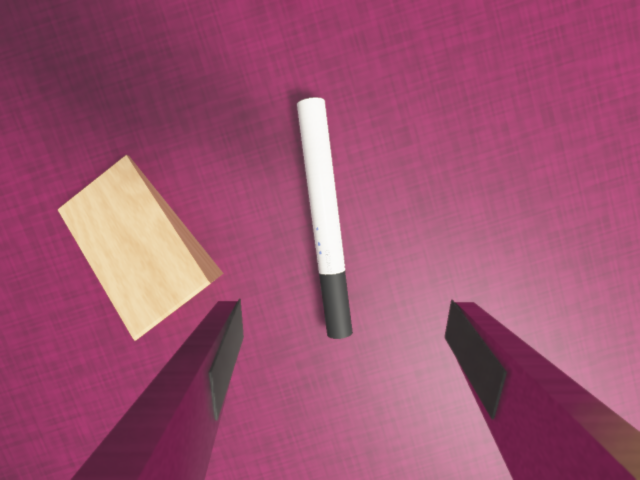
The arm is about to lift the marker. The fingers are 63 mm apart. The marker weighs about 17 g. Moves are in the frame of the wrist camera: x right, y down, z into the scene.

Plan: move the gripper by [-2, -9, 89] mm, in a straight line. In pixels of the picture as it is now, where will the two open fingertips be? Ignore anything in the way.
[275, 265] and [385, 266]

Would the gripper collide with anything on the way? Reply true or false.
false

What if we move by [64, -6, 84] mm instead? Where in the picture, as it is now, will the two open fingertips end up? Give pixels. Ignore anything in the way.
[391, 272] and [502, 273]

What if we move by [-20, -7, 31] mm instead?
[210, 283] and [367, 284]
